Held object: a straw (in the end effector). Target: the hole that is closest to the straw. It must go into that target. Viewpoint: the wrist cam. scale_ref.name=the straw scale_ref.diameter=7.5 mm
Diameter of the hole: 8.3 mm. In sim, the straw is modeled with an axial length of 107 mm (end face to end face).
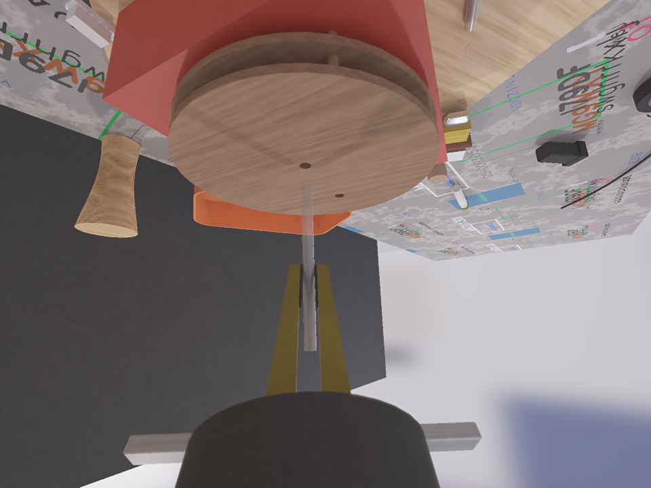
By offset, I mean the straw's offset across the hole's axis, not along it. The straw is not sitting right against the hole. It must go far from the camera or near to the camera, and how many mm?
Near to the camera, by 7.8 mm.
